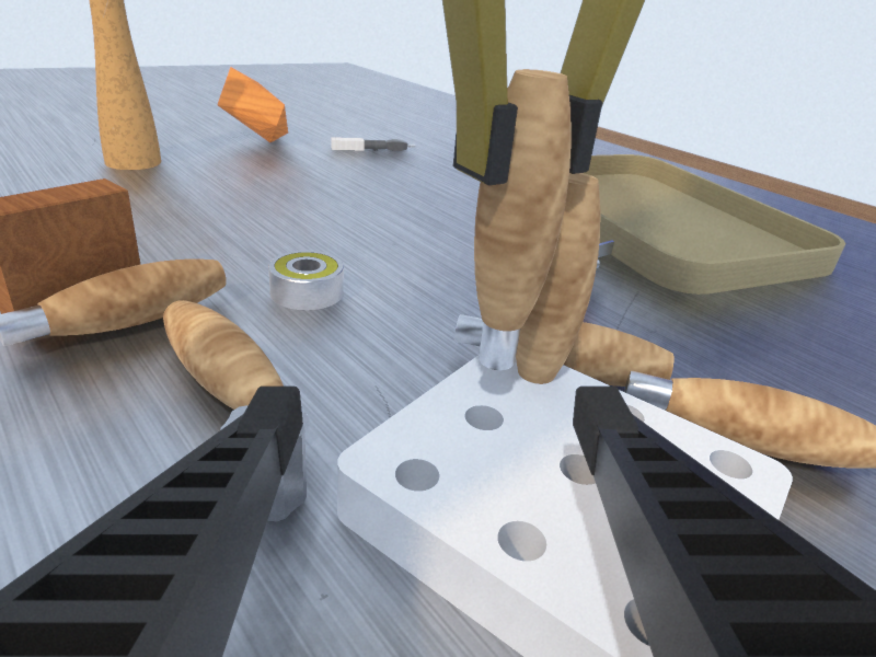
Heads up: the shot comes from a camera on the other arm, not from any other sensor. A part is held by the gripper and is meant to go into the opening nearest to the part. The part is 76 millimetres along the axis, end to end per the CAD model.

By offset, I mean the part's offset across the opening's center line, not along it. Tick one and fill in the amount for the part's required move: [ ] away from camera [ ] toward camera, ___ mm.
Toward camera, 10 mm
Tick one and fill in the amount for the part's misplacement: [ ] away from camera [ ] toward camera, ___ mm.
Away from camera, 10 mm
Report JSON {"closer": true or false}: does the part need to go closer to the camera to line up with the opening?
{"closer": true}
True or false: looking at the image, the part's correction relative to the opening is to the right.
False
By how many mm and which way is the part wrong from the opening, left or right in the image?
1 mm right
